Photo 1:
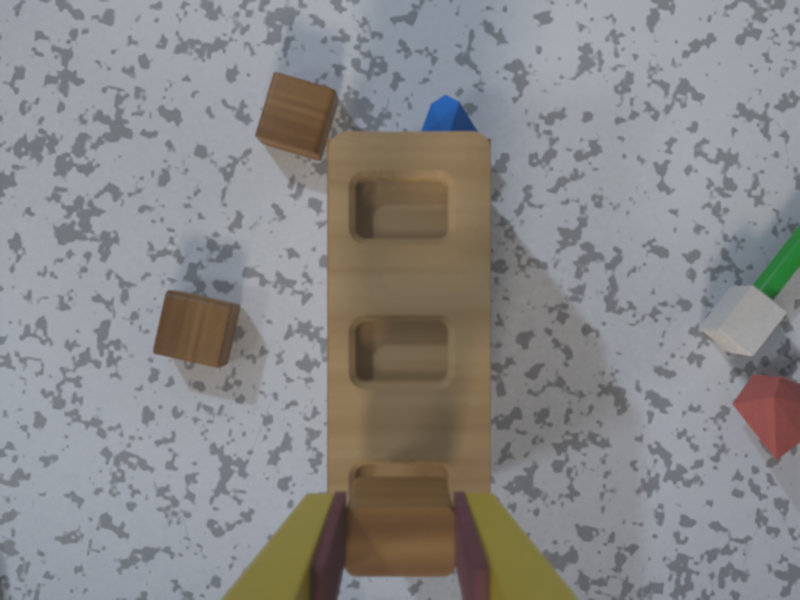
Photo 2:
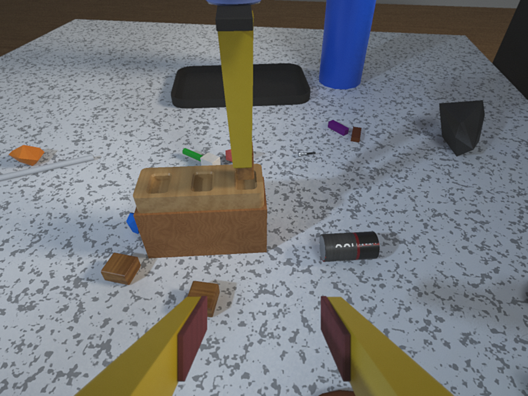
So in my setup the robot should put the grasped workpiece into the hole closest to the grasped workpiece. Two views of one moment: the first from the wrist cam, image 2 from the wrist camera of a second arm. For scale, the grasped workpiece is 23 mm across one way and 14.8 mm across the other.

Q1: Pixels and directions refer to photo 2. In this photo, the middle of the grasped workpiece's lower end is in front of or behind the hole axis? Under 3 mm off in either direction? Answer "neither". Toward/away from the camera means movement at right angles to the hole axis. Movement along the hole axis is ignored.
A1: neither

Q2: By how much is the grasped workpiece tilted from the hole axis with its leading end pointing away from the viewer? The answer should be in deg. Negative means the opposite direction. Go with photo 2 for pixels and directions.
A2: -0.2

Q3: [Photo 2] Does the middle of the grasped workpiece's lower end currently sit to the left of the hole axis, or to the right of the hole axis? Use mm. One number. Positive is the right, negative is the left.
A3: -0.3

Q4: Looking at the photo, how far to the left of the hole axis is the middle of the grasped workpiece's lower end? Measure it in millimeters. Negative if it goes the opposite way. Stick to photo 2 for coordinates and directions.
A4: 0.3

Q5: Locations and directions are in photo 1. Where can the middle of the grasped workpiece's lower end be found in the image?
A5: (399, 506)

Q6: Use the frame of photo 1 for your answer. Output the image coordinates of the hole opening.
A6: (401, 496)

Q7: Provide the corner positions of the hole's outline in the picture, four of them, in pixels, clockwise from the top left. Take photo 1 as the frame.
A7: (354, 465), (449, 465), (449, 528), (354, 528)

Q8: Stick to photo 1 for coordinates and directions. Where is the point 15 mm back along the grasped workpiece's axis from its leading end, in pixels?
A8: (399, 527)

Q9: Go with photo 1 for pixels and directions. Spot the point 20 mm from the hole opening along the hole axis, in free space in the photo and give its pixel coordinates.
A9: (401, 523)

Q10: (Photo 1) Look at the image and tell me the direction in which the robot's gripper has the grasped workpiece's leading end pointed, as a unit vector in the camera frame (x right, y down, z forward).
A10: [0.00, 0.00, 1.00]

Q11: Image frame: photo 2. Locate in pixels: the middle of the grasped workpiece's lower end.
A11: (244, 171)

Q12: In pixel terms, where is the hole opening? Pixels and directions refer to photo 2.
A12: (245, 179)

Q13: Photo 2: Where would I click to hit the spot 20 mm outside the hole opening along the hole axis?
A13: (244, 160)

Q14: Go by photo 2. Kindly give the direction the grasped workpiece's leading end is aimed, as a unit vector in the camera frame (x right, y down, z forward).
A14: [0.00, 0.75, 0.67]

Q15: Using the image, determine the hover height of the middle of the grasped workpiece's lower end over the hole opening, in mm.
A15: 9.0

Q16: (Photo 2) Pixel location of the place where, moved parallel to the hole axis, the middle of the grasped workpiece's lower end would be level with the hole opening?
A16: (245, 179)

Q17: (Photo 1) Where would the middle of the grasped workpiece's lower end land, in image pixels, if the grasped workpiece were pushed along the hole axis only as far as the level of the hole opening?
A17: (400, 495)
